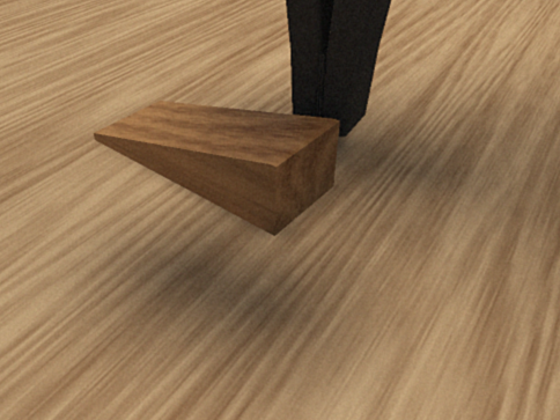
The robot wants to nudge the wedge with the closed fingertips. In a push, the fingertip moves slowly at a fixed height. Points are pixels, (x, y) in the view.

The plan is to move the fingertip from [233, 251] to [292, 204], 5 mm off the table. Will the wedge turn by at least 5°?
Yes

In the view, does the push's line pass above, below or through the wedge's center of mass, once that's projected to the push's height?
Below it

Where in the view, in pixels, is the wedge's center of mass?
[232, 152]

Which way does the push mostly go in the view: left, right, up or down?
right
